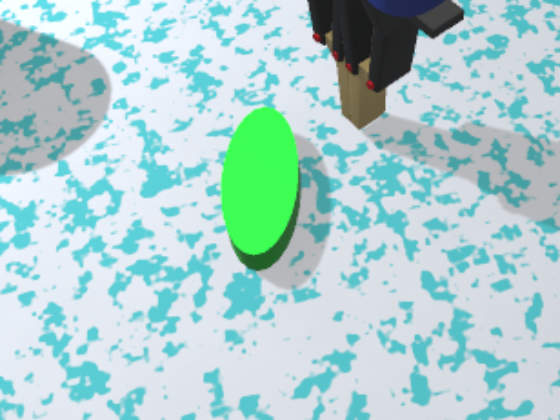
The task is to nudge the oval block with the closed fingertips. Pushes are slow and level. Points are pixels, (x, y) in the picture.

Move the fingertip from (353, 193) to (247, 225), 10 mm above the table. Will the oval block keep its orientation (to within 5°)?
No
